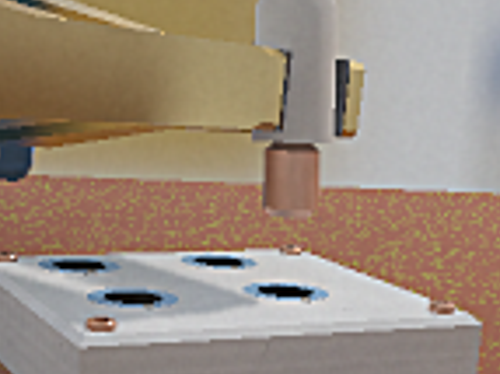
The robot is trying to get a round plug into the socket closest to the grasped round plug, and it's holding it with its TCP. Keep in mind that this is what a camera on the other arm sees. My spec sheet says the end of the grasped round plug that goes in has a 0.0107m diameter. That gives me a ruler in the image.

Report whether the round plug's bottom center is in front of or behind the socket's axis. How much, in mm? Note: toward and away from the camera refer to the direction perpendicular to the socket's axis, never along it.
Can't tell exactly from this view: somewhere between 14.0 mm in front and 1.0 mm behind. I'd look again from closer, or from another side.

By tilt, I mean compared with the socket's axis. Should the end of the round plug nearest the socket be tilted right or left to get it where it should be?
left

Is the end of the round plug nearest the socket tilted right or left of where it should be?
right
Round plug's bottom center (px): [290, 216]
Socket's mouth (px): [285, 291]
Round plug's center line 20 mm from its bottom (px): [293, 110]
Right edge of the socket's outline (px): [314, 293]
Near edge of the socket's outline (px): [285, 297]
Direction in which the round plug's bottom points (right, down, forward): [-0.02, 0.99, 0.14]
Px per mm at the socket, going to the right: 5.1
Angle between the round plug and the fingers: 86 degrees
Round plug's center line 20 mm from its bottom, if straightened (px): [297, 110]
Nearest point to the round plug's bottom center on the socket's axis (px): [290, 213]
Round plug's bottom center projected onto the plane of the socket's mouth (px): [284, 295]
